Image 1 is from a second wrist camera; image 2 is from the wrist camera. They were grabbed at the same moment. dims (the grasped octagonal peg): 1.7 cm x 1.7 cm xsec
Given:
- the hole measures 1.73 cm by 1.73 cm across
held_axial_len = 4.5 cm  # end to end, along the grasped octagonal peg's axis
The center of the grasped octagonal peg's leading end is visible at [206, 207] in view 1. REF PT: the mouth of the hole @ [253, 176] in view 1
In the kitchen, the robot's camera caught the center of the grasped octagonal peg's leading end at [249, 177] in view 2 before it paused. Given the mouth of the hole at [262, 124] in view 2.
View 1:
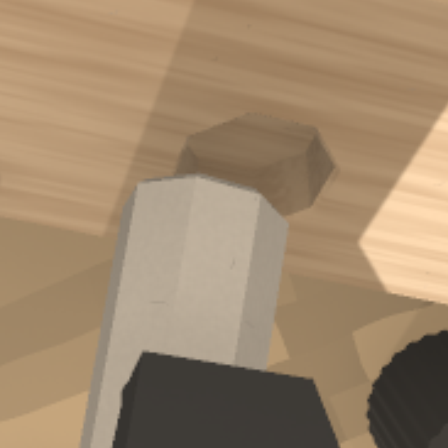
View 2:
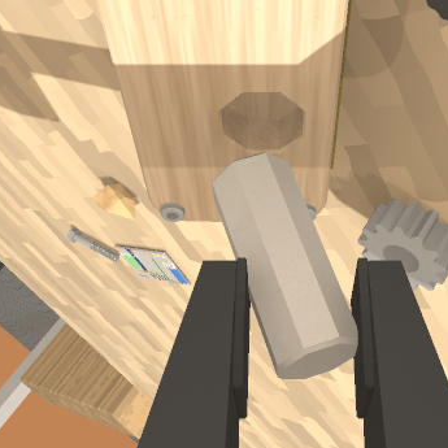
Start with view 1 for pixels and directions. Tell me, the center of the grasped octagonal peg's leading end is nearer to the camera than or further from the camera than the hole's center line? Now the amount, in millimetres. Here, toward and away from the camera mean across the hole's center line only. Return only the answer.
nearer, 5.2 mm

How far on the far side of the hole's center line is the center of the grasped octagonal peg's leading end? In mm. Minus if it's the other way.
-5.2

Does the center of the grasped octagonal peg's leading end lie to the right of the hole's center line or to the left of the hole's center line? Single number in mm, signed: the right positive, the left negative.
-5.4

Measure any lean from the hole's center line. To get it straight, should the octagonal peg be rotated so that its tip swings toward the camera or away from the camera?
Away from the camera

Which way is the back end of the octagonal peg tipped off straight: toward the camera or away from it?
The back end is tipped away from the camera.

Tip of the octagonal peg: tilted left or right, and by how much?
Right by 11°

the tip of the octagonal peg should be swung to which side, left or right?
left

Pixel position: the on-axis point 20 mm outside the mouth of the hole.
[260, 317]

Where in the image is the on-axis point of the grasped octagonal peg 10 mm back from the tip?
[191, 294]

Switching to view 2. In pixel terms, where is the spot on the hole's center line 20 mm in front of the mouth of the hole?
[260, 199]

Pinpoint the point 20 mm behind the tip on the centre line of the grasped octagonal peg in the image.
[279, 254]

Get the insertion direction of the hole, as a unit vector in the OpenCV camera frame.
[0.00, -0.88, 0.47]

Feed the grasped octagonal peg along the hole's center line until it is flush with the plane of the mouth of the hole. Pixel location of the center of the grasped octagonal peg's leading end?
[250, 146]

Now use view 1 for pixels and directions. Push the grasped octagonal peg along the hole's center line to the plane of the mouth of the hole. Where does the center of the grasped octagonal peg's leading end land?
[204, 147]
